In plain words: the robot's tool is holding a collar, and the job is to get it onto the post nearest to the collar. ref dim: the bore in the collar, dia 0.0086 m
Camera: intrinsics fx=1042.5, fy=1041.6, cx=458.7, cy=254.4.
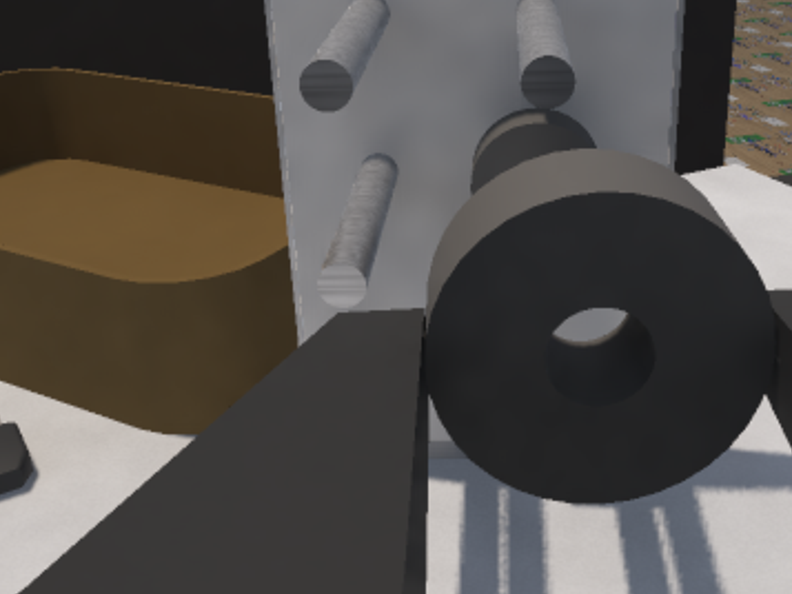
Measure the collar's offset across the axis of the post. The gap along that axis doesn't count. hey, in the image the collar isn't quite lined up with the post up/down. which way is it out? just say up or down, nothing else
down

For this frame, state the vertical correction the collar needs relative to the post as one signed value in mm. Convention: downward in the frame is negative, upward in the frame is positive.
+1 mm

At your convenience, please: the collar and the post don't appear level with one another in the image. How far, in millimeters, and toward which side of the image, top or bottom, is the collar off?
Toward the bottom, 1 mm

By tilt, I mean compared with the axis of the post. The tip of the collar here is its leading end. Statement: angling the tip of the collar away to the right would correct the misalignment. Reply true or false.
true

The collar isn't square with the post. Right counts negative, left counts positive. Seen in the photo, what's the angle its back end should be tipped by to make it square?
3°
